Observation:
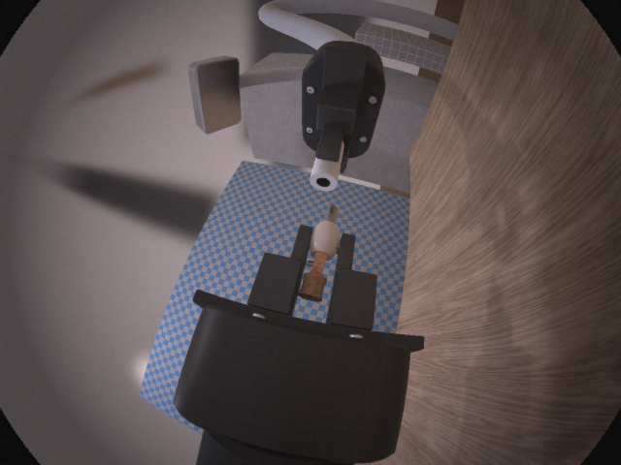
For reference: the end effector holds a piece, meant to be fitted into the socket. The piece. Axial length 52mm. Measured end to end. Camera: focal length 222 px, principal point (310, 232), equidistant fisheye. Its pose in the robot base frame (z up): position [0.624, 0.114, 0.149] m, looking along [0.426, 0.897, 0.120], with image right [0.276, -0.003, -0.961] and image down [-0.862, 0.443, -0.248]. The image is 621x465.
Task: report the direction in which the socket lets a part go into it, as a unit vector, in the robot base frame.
[1.00, 0.00, 0.07]
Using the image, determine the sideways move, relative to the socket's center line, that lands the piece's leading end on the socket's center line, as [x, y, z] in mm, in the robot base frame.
[-0.5, -21.1, 7.0]
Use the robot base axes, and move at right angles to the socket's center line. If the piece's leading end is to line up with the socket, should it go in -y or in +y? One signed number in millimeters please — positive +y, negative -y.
-21.1
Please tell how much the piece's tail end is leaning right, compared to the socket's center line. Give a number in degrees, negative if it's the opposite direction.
-3
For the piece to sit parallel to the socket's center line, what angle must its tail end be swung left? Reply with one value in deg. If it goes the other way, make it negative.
-3
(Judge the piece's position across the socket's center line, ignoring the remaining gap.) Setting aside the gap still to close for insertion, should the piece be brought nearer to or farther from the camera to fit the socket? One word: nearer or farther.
nearer
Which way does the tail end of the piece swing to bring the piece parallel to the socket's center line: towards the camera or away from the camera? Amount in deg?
Away, 5°
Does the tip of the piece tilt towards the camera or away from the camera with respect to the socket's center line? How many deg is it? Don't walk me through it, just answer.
Away, 5°
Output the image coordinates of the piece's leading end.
(333, 209)
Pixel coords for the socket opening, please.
(323, 182)
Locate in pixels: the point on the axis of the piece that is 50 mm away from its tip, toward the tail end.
(311, 292)
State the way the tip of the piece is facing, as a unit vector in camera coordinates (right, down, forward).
[0.25, -0.83, 0.50]
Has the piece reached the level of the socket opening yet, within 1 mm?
Yes
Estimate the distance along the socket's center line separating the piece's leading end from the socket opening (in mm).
0.8 mm
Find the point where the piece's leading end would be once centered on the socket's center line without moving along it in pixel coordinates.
(323, 183)
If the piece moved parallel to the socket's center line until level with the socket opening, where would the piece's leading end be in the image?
(333, 207)
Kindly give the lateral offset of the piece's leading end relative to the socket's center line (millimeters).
22.3 mm
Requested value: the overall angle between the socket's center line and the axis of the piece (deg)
5°
